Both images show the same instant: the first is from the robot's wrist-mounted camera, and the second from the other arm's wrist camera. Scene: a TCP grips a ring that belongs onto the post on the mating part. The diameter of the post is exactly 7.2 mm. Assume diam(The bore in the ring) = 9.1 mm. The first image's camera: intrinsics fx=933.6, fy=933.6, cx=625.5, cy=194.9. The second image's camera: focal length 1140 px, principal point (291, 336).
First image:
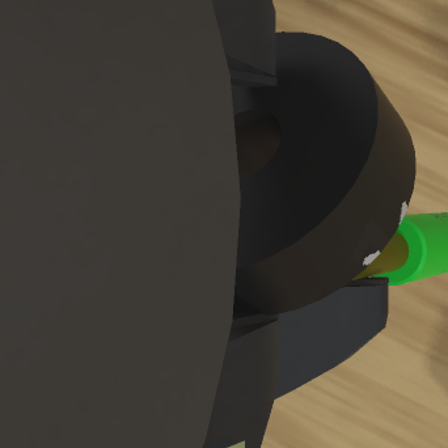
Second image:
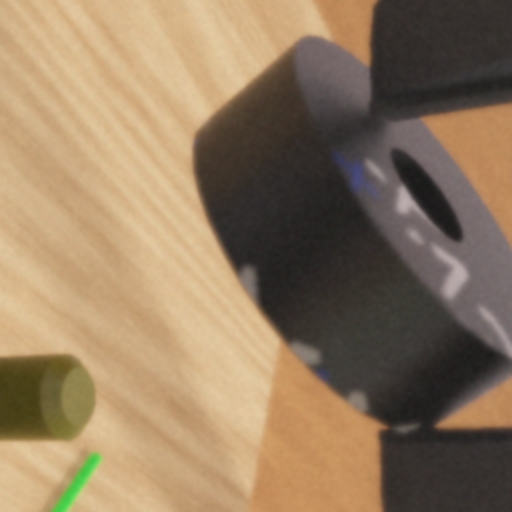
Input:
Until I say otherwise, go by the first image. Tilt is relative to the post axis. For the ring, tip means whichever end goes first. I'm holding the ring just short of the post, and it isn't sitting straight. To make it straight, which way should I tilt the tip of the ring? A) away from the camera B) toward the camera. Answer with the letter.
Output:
A
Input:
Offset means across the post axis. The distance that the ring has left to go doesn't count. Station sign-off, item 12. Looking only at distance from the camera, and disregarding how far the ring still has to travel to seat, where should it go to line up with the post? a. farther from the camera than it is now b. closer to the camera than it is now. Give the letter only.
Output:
a
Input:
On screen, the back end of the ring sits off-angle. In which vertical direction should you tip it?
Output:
Down
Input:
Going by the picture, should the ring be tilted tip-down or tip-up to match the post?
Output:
tip-up
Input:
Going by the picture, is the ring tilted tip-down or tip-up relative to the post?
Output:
tip-down
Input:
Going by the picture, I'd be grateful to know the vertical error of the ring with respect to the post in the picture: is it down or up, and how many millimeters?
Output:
Up, 9 mm
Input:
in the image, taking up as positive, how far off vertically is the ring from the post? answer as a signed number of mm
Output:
+9 mm
